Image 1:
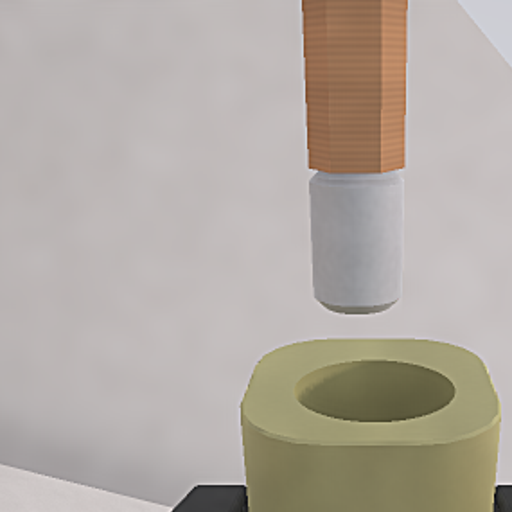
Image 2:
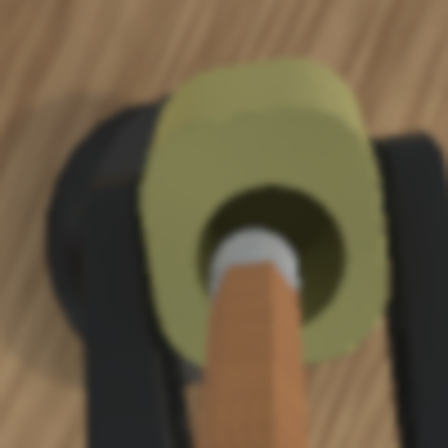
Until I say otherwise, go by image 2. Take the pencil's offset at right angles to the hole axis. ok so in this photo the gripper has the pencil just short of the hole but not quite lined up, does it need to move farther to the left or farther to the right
farther to the right
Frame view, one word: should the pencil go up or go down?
down
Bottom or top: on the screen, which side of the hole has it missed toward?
top
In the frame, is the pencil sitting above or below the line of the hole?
Above
